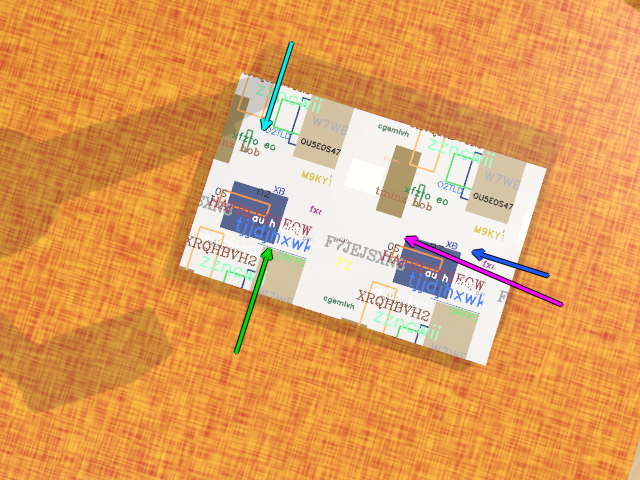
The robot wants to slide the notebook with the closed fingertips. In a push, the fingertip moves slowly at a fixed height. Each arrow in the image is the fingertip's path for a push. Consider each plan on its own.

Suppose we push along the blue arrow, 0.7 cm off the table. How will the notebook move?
It slides along with almost no turn.

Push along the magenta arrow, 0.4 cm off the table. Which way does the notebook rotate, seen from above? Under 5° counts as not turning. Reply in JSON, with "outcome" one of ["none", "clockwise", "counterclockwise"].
{"outcome": "none"}
